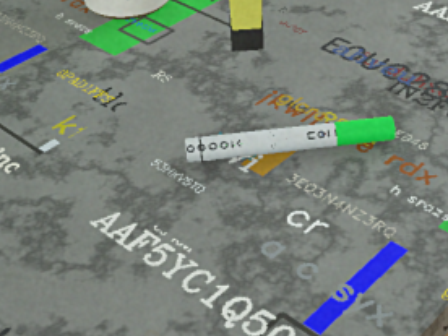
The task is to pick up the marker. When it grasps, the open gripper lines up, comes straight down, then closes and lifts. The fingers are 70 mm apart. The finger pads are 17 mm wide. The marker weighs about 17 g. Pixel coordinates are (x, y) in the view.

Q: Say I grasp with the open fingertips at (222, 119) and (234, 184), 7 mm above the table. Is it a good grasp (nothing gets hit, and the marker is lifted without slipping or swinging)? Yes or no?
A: Yes
